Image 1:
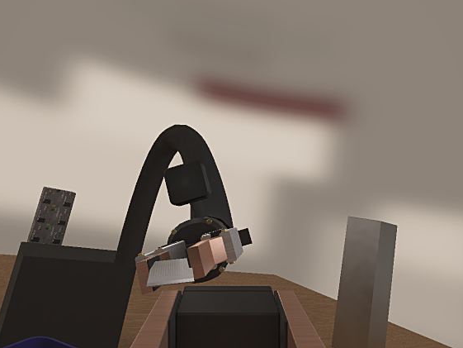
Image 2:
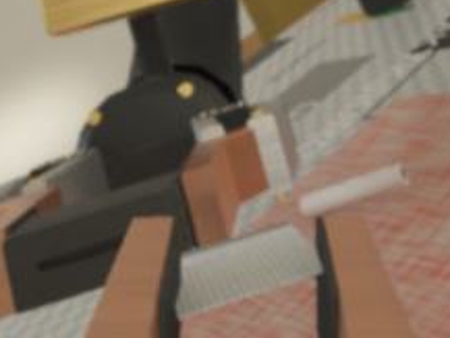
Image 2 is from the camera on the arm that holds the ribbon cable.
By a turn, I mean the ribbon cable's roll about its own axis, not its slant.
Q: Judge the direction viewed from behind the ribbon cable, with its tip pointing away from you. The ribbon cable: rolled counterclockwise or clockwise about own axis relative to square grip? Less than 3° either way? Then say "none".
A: Counterclockwise
